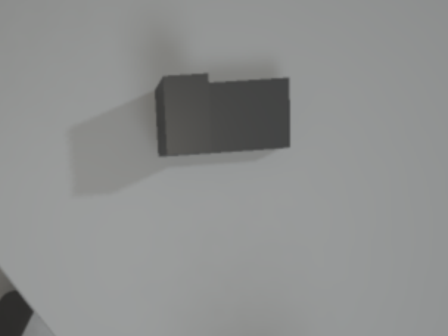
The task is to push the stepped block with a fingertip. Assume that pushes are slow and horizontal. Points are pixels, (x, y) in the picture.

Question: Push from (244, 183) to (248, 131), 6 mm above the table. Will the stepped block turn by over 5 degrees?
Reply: Yes
